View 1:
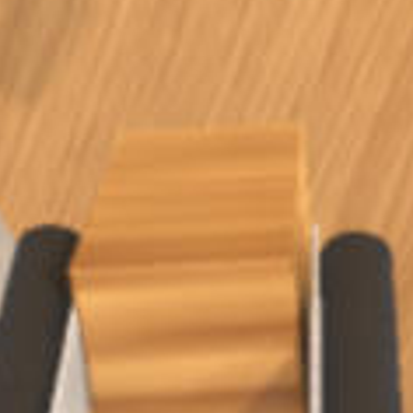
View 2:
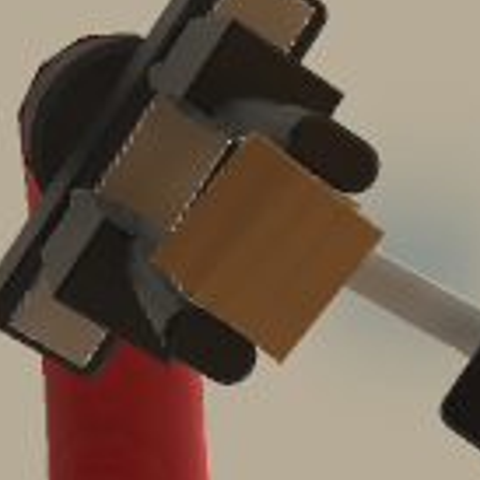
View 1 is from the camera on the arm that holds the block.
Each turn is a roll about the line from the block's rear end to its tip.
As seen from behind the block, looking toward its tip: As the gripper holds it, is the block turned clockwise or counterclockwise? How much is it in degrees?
counterclockwise, 6 deg
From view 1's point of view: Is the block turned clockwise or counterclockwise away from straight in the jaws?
counterclockwise
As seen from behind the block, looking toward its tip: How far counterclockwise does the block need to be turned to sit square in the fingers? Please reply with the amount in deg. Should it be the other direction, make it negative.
-6
